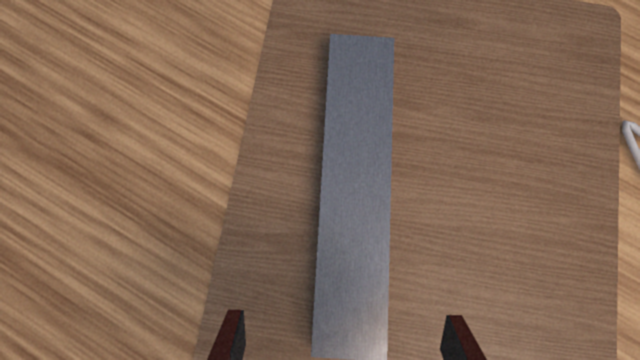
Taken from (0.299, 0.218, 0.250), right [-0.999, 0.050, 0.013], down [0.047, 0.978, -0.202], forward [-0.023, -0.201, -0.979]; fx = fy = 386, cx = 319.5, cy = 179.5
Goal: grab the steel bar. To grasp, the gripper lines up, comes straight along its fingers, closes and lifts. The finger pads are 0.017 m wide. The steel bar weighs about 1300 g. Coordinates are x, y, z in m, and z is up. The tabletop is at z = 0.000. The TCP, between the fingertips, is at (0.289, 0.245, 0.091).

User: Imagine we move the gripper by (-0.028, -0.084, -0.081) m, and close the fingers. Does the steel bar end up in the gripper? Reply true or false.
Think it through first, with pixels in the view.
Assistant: Open fingertips: (310, 164) and (430, 167)
Their height above the table: 0.010 m
Way in: clear.
The fingers overlap it by 0.018 m from their tips.
Width at the pads: 0.042 m
Once gripped, the pads press on it head-on.
Weight: about 1300 g
Center of mass: (354, 186)
The pads can hold that.
Answer: true
